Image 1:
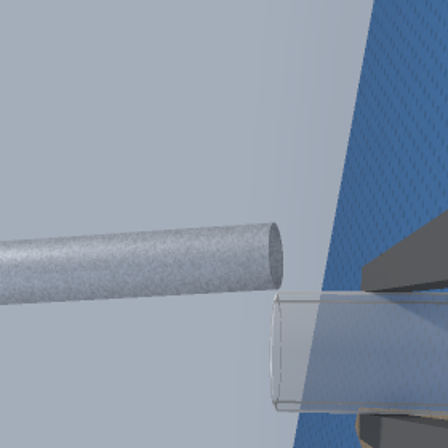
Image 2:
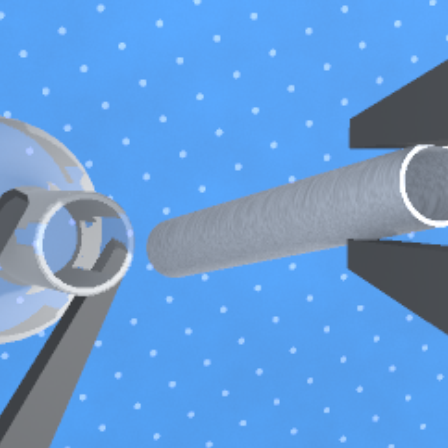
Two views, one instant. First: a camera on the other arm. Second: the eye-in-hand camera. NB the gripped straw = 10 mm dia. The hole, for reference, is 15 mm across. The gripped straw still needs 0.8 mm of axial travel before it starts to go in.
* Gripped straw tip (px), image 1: [276, 256]
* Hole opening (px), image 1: [275, 351]
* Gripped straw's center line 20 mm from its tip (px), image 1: [149, 264]
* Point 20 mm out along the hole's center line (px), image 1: [141, 349]
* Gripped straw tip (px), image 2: [174, 248]
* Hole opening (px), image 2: [86, 243]
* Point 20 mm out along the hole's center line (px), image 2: [124, 248]
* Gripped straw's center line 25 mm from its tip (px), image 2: [230, 234]
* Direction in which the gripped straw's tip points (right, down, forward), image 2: [-0.38, 0.12, 0.92]
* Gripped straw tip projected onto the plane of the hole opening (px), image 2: [172, 248]
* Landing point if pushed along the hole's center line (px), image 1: [281, 256]

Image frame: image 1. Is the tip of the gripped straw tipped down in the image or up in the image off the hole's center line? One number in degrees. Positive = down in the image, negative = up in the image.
-3.5

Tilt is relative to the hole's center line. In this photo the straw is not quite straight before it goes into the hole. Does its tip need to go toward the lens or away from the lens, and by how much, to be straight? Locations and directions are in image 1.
Away from the lens, 6.5°

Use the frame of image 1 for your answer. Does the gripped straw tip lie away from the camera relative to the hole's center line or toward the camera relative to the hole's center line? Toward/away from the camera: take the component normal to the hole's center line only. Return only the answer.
Away

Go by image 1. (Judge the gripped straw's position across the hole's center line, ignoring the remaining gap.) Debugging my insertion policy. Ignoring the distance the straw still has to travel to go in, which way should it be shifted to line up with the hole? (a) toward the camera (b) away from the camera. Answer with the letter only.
a

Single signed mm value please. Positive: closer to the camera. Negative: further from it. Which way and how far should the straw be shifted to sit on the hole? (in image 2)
15.4

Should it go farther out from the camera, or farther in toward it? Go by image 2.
Farther in toward the camera, 15.4 mm.
